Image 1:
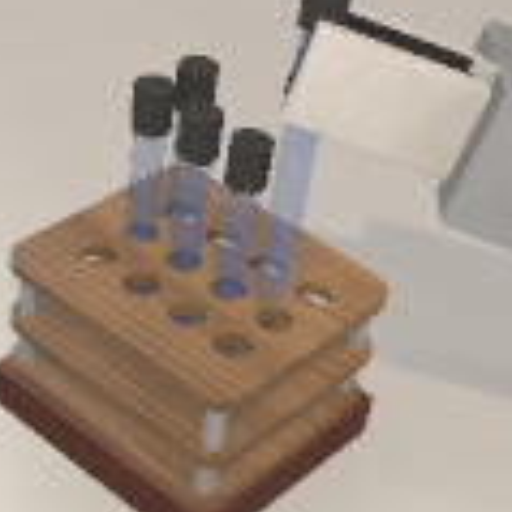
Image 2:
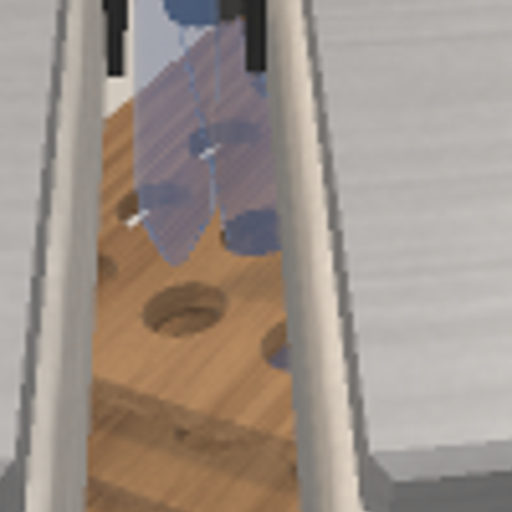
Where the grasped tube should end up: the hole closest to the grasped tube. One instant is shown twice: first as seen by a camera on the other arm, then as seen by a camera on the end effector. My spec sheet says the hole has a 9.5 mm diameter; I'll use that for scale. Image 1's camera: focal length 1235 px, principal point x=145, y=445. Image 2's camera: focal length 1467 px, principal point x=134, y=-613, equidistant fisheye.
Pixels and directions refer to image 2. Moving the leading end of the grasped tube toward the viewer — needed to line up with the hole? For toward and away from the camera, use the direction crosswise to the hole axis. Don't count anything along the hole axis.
yes
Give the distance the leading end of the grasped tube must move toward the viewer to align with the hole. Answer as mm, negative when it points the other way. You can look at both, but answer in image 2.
2.3
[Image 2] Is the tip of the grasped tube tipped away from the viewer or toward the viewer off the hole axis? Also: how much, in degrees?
2 degrees away
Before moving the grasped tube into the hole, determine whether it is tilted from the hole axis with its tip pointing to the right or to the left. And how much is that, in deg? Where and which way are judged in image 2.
11 degrees left
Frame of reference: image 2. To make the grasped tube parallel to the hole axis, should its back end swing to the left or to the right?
left
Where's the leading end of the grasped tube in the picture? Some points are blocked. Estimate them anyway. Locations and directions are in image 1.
x=268, y=301
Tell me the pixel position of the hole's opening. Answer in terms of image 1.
x=274, y=319
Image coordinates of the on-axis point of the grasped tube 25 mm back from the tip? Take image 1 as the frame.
x=286, y=205
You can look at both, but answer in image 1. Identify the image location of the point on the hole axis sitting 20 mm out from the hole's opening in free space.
x=287, y=253
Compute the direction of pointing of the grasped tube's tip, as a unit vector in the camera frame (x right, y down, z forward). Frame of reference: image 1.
[-0.11, 0.81, 0.57]
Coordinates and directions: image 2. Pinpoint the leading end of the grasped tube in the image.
x=175, y=261
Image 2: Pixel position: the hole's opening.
x=184, y=309
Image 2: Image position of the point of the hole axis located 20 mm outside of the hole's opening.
x=149, y=166
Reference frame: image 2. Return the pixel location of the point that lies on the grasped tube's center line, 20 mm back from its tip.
x=176, y=111
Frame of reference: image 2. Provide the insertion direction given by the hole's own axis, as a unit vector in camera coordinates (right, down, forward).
[0.19, 0.98, 0.06]
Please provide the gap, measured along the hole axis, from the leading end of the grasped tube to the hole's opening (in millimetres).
5.3
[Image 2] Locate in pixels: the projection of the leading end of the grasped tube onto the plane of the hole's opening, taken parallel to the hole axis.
x=183, y=296
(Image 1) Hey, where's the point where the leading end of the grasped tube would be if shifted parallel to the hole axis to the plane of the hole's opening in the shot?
x=265, y=318
